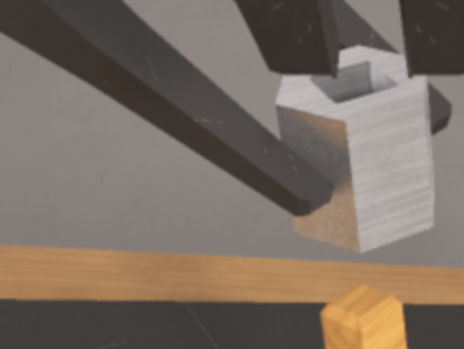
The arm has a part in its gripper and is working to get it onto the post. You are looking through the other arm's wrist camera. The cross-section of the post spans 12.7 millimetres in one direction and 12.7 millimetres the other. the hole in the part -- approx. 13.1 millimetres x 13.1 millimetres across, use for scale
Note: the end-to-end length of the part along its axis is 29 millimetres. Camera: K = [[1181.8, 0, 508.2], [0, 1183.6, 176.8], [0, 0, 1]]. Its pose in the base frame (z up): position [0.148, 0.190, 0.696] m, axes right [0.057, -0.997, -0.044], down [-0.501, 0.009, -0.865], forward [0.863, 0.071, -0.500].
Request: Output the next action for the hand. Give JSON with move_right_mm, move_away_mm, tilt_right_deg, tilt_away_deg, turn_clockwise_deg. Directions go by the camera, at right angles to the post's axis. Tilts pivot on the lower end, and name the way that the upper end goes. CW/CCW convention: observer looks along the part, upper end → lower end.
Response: {"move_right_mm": -3.6, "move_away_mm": 0.1, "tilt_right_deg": -1, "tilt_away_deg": 2, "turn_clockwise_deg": -22}
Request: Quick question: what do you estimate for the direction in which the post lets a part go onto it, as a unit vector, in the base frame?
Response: [0.00, 0.00, -1.00]
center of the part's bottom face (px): [366, 209]
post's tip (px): [360, 300]
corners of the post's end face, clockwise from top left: [324, 304], [358, 280], [395, 295], [361, 320]
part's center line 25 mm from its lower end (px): [354, 99]
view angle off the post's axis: 54.8°
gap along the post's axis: 21.8 mm
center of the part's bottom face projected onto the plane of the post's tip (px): [377, 297]
